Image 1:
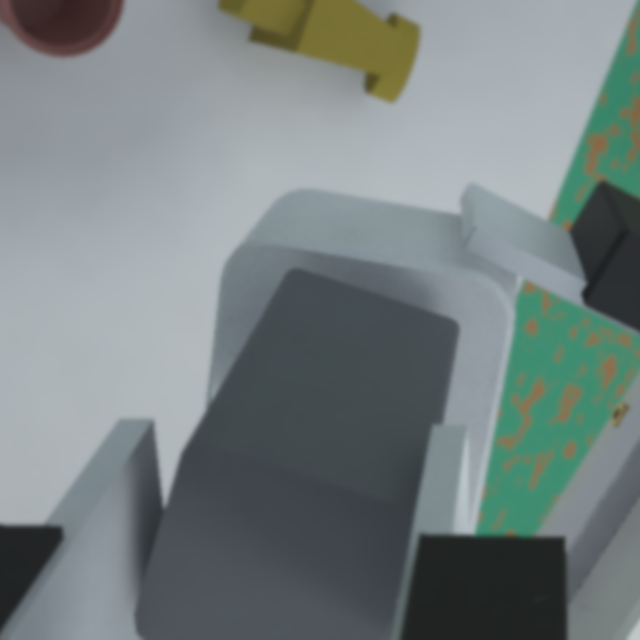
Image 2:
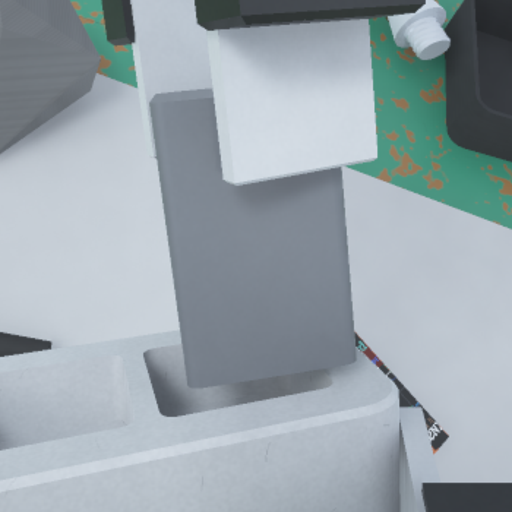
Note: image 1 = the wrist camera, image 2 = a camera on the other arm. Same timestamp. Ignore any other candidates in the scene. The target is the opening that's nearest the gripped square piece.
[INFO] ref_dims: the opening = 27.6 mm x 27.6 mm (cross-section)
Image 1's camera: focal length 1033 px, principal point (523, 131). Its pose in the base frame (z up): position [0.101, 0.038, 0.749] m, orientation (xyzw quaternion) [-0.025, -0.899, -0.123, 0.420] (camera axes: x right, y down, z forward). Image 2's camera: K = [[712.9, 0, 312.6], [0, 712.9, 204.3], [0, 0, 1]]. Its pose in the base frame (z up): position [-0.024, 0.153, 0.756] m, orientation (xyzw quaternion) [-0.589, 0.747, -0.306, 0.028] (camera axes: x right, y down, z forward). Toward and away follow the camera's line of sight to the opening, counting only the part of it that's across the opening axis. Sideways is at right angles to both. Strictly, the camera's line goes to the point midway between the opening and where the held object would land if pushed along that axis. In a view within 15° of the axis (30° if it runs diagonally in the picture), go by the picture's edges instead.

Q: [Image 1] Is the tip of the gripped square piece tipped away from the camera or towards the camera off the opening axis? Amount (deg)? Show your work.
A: If it were straight, the gripped square piece would be seen about 29° from end-on
It's seen about 32° from end-on
Its tail end leans 32 - 29 = 3° away from the camera, so its tip points towards the camera
=> towards, 3 degrees

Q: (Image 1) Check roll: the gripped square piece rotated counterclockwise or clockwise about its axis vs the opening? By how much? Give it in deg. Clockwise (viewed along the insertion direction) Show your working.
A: Across its tip, its midline runs from (263, 342) to (435, 398)
Matched to the opening, that would run from (260, 355) to (439, 386)
So it's rolled about 9° clockwise
=> clockwise, 9 degrees

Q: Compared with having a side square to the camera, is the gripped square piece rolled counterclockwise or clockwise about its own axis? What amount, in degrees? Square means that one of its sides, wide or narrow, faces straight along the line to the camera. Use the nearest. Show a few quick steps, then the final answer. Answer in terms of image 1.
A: Across its tip, its midline runs from (263, 342) to (435, 398)
Square to the camera, that would run from (263, 341) to (435, 399)
So it's rolled about 1° counterclockwise
=> counterclockwise, 1 degree

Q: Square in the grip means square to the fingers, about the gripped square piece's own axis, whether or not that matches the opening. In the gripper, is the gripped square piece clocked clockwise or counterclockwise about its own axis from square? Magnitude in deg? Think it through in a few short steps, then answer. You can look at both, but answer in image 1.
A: Across its tip, its midline runs from (263, 342) to (435, 398)
Square in the fingers, that would run from (260, 369) to (440, 372)
So it's rolled about 19° clockwise
=> clockwise, 19 degrees

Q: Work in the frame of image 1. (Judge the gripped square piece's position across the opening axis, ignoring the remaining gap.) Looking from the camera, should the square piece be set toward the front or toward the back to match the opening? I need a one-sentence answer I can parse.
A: It should be set toward the back.

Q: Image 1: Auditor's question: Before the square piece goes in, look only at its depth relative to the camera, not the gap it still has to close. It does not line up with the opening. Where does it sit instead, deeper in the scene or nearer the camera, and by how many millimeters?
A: Nearer the camera, 5.9 mm
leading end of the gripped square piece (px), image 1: (350, 370)
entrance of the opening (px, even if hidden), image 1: (350, 396)
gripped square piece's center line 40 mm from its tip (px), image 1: (283, 554)
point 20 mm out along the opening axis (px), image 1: (323, 469)
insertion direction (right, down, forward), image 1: [0.02, -0.24, 0.97]
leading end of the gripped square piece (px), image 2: (265, 342)
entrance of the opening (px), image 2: (232, 366)
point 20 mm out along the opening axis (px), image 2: (225, 253)
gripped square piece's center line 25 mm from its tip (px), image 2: (250, 201)
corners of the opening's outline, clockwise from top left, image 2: (141, 350), (286, 327), (337, 386), (161, 419)
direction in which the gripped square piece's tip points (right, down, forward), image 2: [0.09, 0.97, 0.22]
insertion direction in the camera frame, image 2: [0.03, 0.98, 0.20]
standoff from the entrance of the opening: 3.3 mm
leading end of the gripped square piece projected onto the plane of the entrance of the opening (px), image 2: (266, 360)
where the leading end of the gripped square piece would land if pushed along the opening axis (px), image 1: (354, 360)

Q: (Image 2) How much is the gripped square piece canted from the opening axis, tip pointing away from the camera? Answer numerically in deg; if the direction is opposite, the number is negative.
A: +1
